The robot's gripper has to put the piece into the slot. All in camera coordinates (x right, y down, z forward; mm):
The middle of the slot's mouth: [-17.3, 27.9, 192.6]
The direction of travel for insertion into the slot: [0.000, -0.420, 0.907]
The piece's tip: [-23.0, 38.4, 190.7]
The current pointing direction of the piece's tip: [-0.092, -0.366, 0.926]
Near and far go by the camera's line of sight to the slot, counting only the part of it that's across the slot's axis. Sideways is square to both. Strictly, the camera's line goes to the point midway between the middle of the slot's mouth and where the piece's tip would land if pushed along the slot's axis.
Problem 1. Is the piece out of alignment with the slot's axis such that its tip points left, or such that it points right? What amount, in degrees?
left, 4.6°

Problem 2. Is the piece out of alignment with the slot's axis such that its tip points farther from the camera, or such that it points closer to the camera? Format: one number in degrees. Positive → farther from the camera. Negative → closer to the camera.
4.2

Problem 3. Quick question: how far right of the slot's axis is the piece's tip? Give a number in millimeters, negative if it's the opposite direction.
-4

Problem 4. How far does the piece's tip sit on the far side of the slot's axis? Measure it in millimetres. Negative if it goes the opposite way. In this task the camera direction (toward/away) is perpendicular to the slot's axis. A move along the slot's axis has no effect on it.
10
